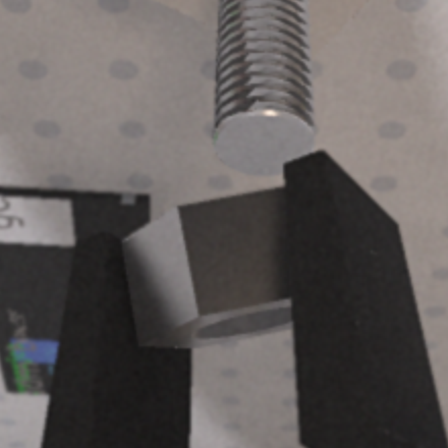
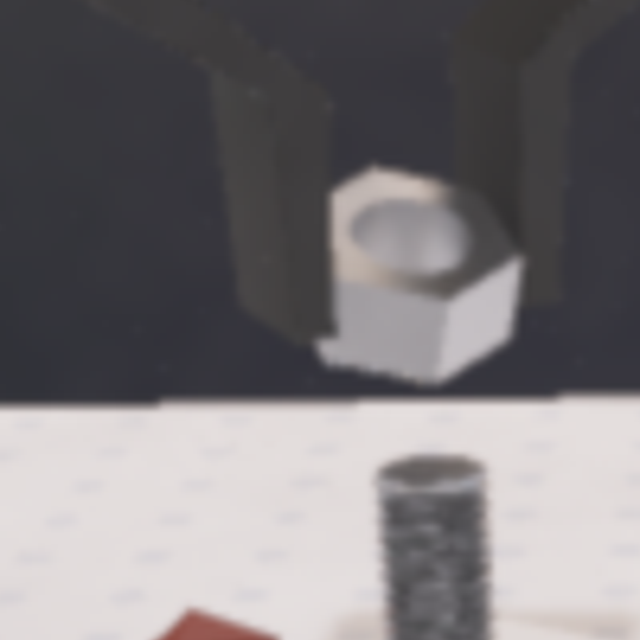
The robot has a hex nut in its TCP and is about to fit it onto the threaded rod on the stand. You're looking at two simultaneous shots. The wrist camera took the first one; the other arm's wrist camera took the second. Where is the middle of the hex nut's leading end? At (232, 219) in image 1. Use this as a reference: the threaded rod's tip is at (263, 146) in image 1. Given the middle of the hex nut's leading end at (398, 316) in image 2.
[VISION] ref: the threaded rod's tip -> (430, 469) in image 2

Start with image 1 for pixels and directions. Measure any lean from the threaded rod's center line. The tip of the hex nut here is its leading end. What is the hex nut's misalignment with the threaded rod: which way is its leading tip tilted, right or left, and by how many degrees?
Left, 13 degrees
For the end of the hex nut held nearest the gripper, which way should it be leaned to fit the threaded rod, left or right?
left
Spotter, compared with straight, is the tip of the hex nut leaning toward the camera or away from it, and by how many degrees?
Toward the camera, 21°
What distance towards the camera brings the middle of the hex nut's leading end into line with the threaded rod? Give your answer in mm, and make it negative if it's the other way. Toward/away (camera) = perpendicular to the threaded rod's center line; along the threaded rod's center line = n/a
-5.9
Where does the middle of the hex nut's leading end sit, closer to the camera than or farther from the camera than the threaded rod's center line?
closer
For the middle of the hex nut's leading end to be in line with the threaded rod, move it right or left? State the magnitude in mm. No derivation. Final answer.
right, 3.2 mm
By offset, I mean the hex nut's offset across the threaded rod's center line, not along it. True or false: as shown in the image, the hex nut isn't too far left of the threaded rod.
False
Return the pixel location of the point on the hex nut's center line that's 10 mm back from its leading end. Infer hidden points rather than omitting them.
(253, 320)
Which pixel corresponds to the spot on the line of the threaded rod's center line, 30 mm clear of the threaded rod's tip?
(264, 399)
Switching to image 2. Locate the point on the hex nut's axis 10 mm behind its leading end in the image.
(411, 236)
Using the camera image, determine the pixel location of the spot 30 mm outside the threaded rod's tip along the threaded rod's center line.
(414, 175)
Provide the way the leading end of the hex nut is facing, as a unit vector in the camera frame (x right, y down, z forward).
[-0.17, 0.77, 0.62]
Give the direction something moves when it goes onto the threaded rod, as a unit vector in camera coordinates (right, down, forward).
[0.03, 0.96, 0.29]
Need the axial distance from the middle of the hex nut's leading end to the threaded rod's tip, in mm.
14.2 mm
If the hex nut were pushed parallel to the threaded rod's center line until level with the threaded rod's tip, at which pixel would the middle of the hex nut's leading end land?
(406, 452)
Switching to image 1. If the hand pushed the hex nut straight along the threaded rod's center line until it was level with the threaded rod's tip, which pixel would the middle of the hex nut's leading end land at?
(234, 111)
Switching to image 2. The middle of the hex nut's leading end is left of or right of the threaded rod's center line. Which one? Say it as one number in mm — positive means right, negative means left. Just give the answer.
-2.3
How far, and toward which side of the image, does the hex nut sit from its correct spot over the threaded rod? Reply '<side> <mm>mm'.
left 2.3mm
